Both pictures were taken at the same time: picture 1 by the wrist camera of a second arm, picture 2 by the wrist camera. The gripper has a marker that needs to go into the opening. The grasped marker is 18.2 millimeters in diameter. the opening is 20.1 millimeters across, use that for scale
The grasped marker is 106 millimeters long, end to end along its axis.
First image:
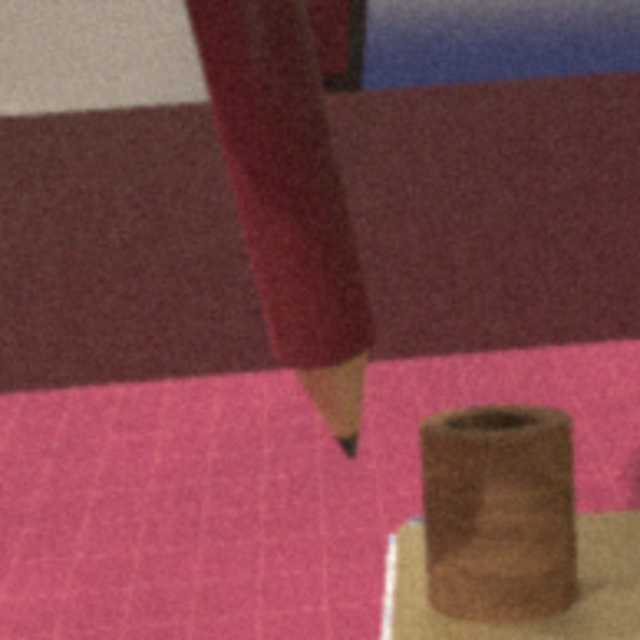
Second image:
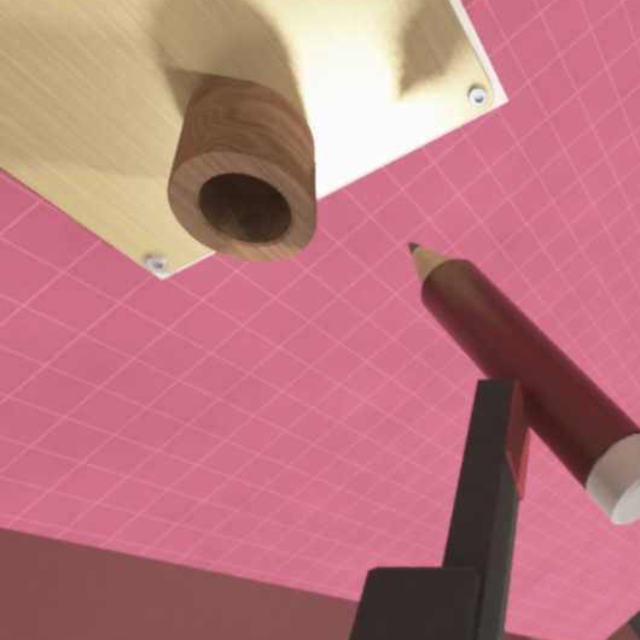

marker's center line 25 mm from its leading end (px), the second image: x=453, y=290
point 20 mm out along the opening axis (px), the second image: x=241, y=259
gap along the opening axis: 0 mm
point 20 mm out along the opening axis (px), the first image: x=490, y=323
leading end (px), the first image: x=351, y=455
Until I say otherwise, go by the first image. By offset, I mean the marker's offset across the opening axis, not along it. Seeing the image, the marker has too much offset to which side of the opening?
The left
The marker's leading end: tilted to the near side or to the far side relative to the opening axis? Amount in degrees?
20° to the far side
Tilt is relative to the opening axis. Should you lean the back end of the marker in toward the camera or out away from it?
away
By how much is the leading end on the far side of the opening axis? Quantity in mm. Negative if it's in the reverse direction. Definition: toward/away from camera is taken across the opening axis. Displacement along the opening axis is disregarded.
-28
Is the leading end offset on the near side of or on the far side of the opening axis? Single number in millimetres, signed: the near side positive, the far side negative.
28
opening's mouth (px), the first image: x=495, y=419
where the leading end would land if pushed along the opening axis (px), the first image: x=351, y=458
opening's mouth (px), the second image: x=246, y=211
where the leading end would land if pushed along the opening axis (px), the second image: x=410, y=243
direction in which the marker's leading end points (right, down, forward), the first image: [0.17, 0.87, 0.46]
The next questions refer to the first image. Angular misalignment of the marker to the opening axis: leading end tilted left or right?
right
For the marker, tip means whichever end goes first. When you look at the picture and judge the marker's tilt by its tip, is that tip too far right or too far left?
The tip is too far right.
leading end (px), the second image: x=410, y=244
